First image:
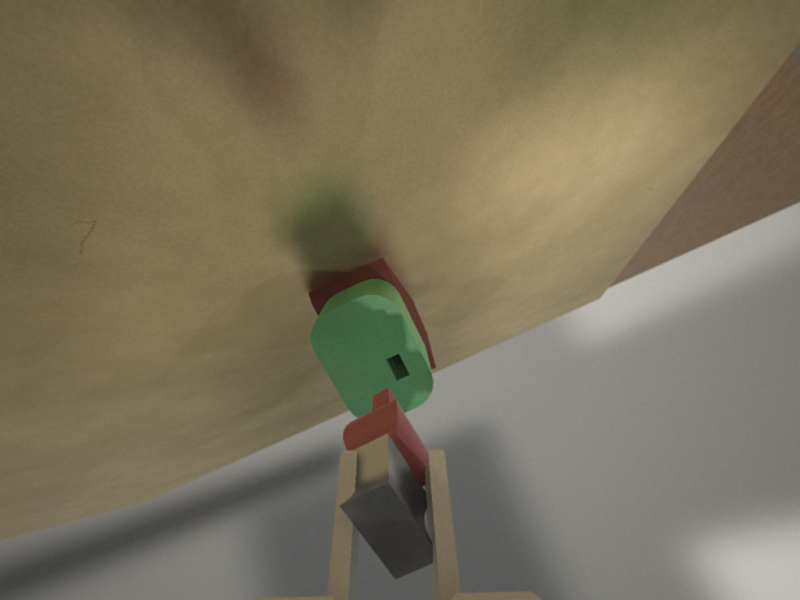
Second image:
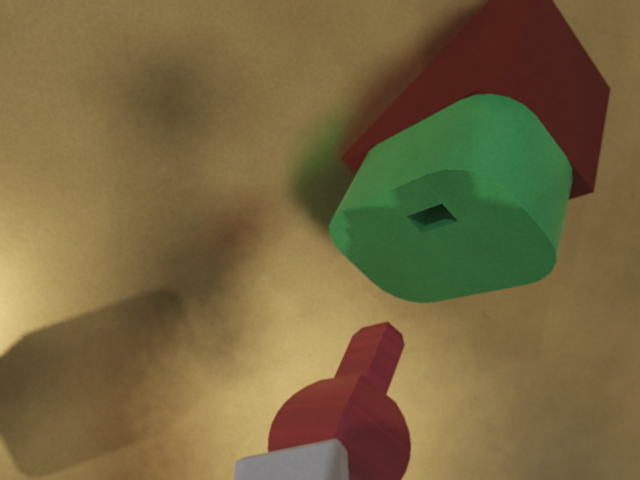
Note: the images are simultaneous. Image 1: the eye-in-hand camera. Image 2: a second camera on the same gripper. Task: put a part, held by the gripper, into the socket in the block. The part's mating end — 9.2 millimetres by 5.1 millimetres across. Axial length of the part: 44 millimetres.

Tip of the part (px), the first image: (388, 399)
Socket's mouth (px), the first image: (397, 367)
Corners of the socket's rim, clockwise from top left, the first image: (385, 359), (398, 353), (410, 374), (396, 380)
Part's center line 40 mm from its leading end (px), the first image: (391, 514)
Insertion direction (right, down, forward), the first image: [-0.02, -0.28, 0.96]
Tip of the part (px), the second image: (381, 330)
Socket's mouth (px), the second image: (431, 218)
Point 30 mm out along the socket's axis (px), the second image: (383, 340)
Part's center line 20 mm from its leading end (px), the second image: (341, 430)
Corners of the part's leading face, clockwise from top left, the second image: (362, 327), (387, 321), (402, 334), (376, 339)
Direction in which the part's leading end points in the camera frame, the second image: [0.40, -0.72, 0.57]
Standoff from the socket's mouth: 26 mm
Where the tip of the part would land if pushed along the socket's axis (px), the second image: (422, 229)
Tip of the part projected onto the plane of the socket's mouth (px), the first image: (388, 360)

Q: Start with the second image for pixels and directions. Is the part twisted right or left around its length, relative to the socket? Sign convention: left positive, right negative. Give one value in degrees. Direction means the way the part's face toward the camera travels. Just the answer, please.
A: 3

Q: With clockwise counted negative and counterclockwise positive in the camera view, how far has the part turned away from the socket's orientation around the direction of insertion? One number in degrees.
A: +3°

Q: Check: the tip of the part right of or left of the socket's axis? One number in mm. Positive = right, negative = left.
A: -1

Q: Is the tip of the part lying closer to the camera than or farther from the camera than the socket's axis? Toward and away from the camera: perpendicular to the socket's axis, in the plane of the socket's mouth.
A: Farther

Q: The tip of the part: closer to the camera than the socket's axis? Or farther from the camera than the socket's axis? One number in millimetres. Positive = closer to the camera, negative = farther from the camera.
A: -4

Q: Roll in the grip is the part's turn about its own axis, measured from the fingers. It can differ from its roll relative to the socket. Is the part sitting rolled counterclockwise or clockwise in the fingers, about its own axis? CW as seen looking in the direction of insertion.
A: Counterclockwise
